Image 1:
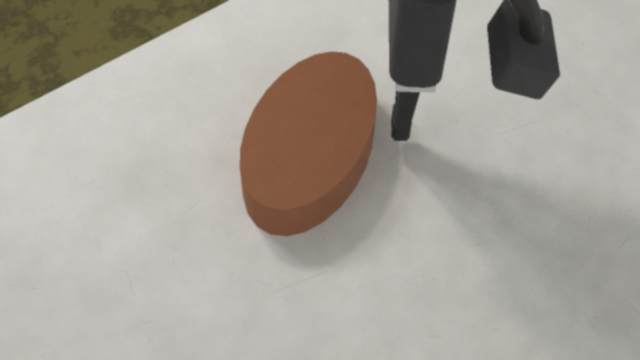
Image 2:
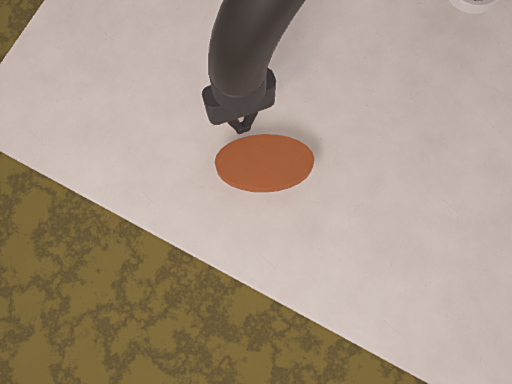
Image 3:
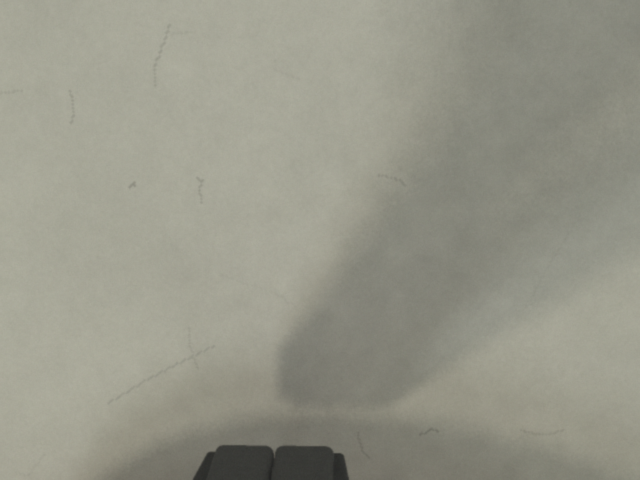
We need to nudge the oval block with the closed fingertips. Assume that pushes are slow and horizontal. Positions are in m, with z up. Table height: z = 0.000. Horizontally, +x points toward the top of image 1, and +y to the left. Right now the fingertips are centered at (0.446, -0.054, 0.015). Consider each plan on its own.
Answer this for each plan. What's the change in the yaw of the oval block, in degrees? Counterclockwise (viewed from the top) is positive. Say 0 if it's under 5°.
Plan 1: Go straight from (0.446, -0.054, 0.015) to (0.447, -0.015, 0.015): 9
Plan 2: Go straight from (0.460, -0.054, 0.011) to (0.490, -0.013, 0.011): 24
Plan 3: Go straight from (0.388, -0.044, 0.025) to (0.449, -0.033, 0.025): 10
